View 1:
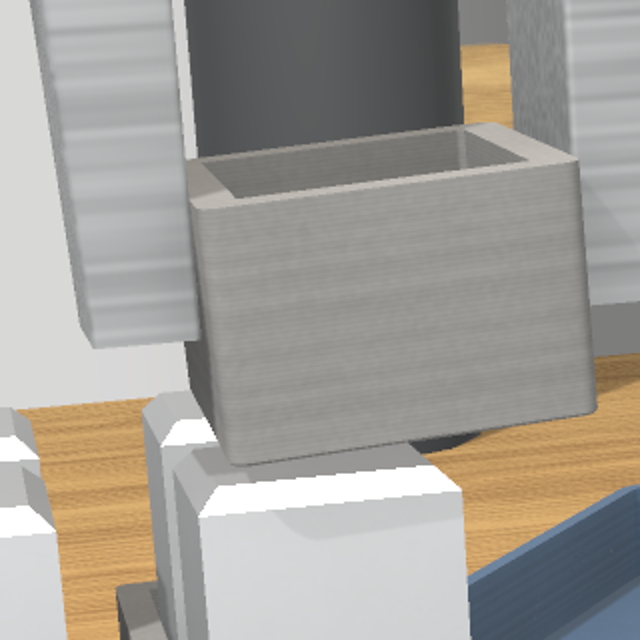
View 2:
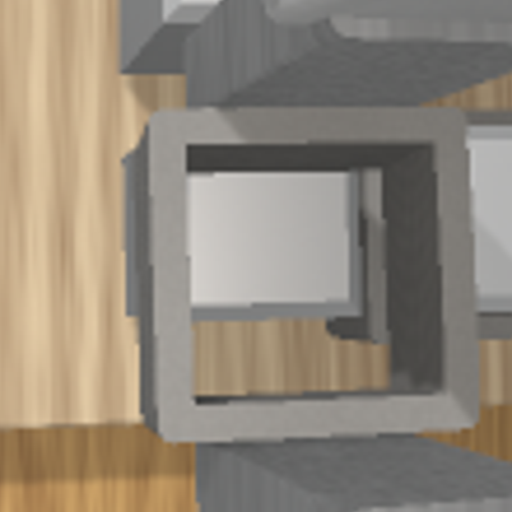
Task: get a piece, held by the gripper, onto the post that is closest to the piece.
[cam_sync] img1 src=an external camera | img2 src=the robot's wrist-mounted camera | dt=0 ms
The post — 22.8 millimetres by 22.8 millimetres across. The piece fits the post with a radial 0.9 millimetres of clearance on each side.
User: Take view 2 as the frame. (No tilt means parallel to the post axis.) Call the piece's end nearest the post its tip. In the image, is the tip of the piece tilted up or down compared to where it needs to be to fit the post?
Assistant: down
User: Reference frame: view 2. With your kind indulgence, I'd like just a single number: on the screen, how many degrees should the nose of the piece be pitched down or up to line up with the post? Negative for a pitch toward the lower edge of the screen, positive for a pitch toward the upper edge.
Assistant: +3°
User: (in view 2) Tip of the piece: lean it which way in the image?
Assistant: Left
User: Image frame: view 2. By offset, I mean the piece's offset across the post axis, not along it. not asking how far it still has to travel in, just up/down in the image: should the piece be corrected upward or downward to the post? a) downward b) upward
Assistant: b
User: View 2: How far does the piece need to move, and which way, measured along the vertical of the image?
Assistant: 7.0 mm toward the top
